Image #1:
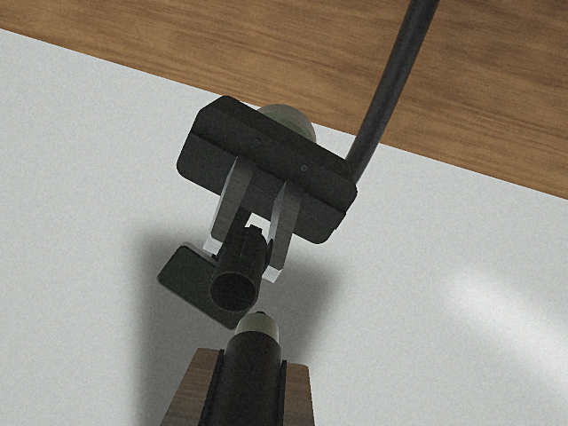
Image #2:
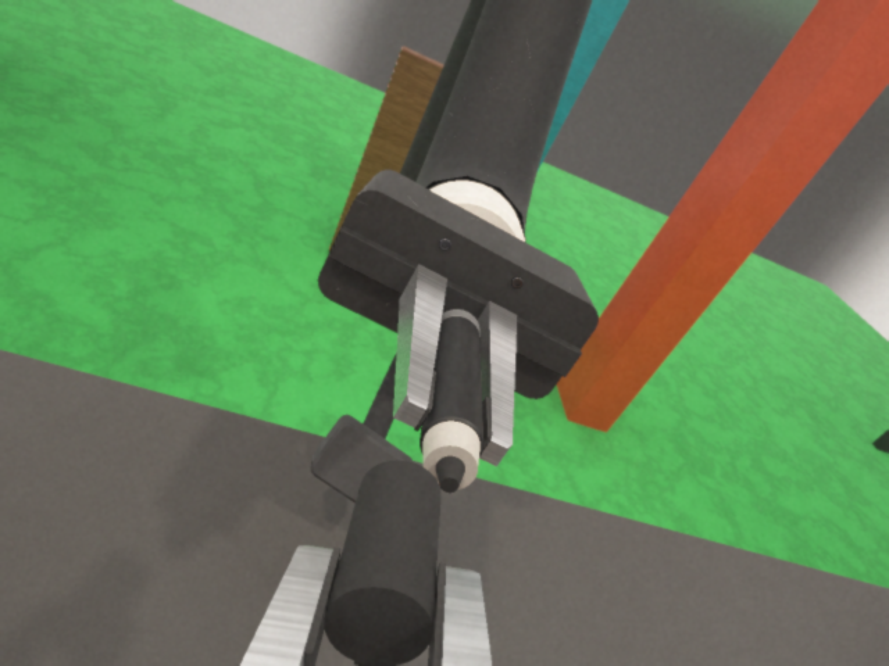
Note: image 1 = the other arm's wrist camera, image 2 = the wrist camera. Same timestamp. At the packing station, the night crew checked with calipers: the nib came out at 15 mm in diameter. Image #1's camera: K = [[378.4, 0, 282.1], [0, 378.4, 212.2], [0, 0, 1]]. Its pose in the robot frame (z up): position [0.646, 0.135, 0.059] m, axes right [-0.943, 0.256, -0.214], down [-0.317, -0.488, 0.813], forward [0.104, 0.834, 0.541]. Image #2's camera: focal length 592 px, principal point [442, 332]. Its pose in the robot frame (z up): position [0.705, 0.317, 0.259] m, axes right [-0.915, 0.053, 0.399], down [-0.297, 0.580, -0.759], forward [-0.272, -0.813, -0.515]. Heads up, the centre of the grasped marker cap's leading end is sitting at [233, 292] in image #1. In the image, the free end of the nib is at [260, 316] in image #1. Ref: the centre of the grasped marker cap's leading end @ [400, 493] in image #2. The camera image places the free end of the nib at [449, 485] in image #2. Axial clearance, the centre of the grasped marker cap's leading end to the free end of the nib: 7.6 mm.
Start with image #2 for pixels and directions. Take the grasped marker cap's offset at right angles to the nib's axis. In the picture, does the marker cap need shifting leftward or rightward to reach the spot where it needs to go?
It needs shifting rightward.
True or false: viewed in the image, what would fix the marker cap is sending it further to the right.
True
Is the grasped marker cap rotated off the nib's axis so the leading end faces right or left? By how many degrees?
0°
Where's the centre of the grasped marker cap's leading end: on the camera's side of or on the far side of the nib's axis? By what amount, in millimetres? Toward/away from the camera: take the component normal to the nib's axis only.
2 mm to the camera's side
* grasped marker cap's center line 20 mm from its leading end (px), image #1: [241, 263]
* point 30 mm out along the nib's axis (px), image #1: [268, 269]
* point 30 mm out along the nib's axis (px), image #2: [445, 585]
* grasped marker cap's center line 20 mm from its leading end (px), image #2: [389, 560]
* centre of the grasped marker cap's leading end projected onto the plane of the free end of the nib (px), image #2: [403, 472]
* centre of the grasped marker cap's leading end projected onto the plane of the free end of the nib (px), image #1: [229, 305]
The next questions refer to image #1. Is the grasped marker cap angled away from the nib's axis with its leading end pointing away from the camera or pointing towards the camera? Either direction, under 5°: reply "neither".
neither
